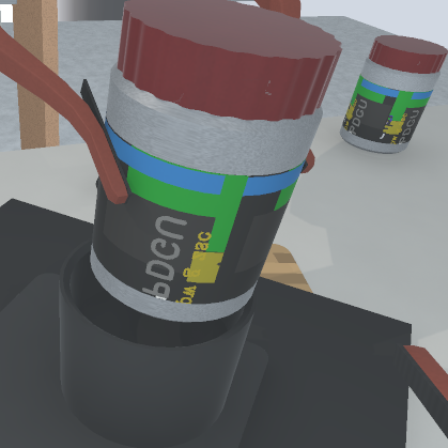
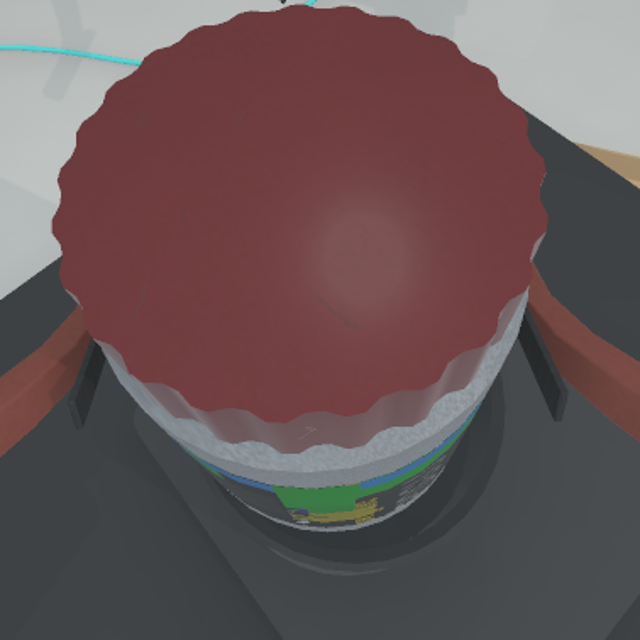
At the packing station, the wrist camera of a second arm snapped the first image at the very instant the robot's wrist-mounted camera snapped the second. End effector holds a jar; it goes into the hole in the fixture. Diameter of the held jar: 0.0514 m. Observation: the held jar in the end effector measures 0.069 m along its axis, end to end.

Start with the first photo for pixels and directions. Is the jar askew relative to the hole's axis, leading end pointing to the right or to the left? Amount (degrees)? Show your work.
Leading end at (171,270)
50 mm back along its center line: (211,109)
If it were straight, that would be at (198,107)
The difference has a component of 12.4 px to the right
At about 4.06 px/mm, that's 12.4 / 4.06 = 3.1 mm
Its top leans asin(3.1 / 50) = 4° that way, so its leading end points to the left
Answer: left, 4°
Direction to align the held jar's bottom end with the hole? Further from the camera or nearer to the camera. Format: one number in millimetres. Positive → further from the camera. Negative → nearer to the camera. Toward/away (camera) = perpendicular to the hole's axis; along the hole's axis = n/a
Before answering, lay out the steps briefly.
The first photo: leading end at (171,270), hole at (158,280)
The second photo: leading end at (322,379), hole at (343,383)
Let g be the gap along the axis, d the offset away from the first photo's camera, and s the offset to the right in the first photo
s ≈ 3.5 mm
In the first photo it looks 3.6 mm out along the axis: 0.8 g + 0.6 d - 0.01 s = 3.6
In the second photo it looks 0.2 mm out along the axis: 0.26 g - 0.89 d + 0.37 s = 0.2
Solving: g = 3.0 mm, d = 2.1 mm
Answer: -2.1
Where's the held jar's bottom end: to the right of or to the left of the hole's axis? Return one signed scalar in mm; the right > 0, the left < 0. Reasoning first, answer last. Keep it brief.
Leading end at (171,270), hole at (158,280)
Gap along the axis ≈ 3.0 mm
Pushed straight in, it lands at (170,277)
Its miss has a component of 11.3 px to the right
Scale that way ≈ 3.17 px/mm
Offset = 11.3 / 3.17 = 3.6 mm
Answer: 3.6
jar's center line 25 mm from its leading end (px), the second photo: (314,330)
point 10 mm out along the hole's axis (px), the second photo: (345,369)
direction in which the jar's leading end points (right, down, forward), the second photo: [0.13, 0.55, 0.82]
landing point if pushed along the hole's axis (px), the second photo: (322,383)
